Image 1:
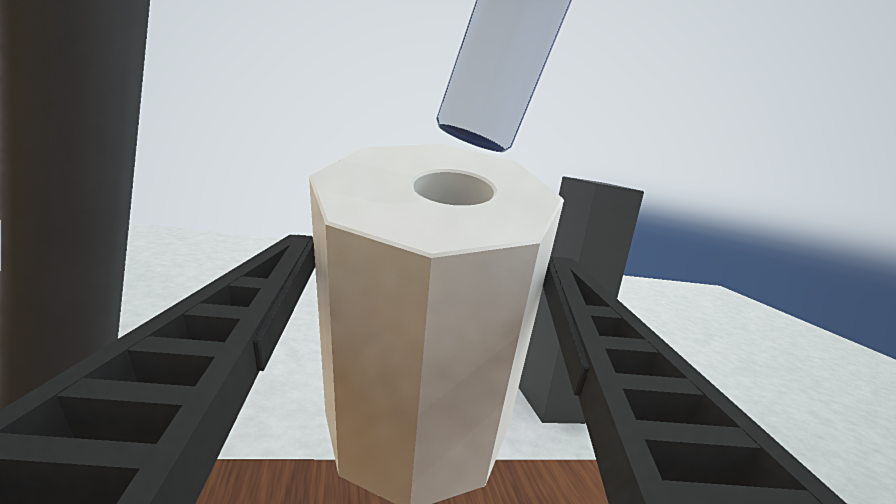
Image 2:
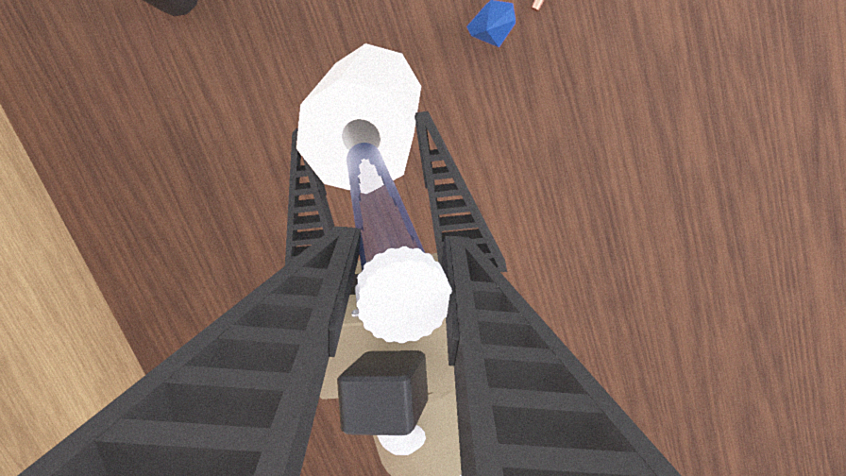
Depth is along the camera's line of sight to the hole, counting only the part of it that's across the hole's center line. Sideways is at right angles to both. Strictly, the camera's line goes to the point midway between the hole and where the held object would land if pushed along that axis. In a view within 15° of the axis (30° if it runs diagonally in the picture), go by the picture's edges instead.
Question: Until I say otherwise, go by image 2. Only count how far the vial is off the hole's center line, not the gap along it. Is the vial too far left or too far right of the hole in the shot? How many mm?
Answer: Right, 4.0 mm

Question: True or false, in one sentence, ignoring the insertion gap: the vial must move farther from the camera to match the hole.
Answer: False, it must not move farther from the camera.

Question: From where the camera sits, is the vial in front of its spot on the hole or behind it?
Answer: behind

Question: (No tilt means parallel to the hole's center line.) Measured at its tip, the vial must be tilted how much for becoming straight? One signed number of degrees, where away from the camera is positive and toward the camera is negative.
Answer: -14°

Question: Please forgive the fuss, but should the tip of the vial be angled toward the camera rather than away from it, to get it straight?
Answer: Yes

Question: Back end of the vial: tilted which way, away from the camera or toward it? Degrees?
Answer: Toward the camera, 14°

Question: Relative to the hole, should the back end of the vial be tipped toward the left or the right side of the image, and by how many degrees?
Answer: Toward the left side, 8 degrees
